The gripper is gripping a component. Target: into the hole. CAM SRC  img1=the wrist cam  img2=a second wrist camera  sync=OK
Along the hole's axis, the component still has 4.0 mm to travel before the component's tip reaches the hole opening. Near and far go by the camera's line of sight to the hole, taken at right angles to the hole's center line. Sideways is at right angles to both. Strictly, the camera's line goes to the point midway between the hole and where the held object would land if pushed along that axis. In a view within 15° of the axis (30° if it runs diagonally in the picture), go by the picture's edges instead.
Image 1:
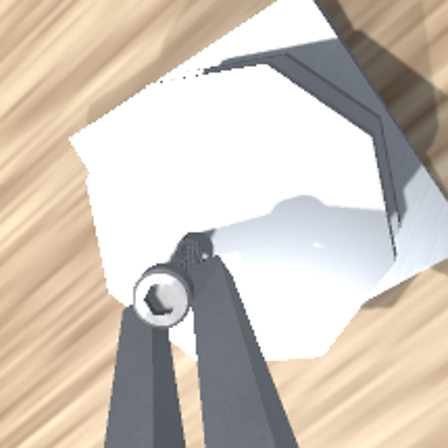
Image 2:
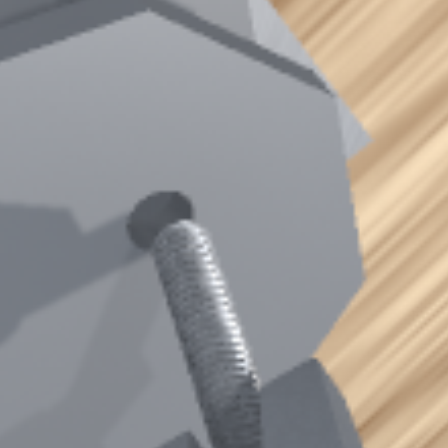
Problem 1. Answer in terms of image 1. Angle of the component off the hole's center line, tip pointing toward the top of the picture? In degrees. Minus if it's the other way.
-5.3
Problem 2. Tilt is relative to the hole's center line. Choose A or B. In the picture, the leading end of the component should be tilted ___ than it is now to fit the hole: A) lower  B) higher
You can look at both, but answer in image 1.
B
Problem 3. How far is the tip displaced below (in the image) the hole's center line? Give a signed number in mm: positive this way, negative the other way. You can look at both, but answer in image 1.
-0.2
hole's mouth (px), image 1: [196, 248]
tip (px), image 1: [188, 252]
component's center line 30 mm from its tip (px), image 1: [168, 286]
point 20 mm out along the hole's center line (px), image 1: [169, 277]
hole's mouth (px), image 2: [160, 221]
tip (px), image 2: [180, 243]
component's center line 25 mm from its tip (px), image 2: [242, 429]
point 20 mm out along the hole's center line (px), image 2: [235, 340]
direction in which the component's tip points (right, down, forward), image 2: [-0.18, -0.53, 0.83]
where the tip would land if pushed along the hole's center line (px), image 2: [166, 221]
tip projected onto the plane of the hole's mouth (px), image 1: [193, 247]
